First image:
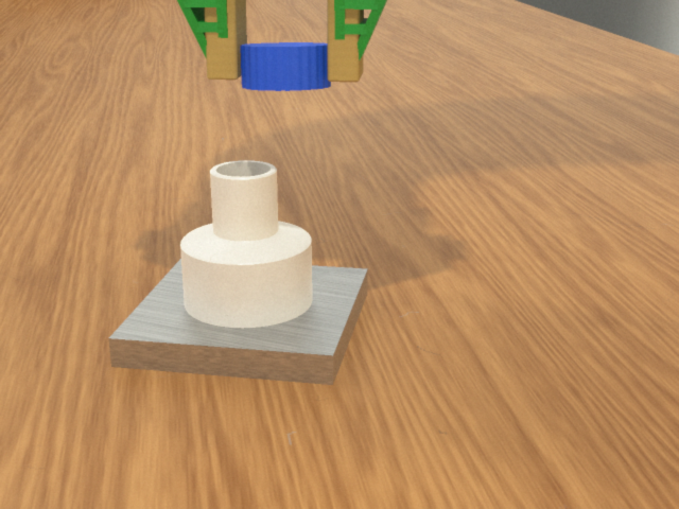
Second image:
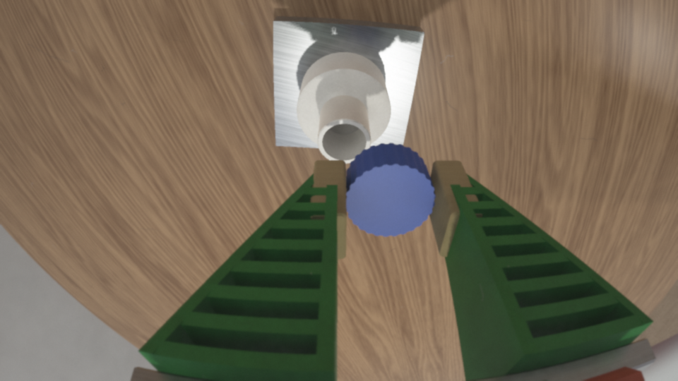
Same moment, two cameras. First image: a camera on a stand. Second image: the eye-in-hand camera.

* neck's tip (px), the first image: (243,169)
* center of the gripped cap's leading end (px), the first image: (286,86)
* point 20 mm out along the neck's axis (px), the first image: (240,99)
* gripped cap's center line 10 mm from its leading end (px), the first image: (285,50)
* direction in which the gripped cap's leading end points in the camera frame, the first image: [0.01, 0.97, 0.26]
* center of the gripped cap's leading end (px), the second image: (386,179)
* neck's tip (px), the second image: (344,142)
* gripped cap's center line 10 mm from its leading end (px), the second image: (390,199)
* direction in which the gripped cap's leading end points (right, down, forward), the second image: [0.02, -0.55, 0.84]
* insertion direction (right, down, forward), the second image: [0.00, -0.63, 0.77]
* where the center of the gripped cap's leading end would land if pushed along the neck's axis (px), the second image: (380,136)
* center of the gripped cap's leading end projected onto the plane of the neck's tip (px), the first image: (288,167)
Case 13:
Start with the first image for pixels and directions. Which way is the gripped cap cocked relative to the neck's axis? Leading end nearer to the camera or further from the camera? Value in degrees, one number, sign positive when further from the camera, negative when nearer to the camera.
-6
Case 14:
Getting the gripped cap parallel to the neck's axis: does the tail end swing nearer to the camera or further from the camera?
nearer
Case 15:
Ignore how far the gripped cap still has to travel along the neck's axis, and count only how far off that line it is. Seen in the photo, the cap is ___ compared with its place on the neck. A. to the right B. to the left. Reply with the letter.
A
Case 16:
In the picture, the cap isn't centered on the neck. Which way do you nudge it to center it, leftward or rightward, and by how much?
Leftward, 13 mm
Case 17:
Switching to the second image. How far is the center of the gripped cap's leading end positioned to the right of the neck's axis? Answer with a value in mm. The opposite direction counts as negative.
13
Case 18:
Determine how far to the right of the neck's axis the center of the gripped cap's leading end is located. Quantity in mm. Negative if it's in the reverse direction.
13
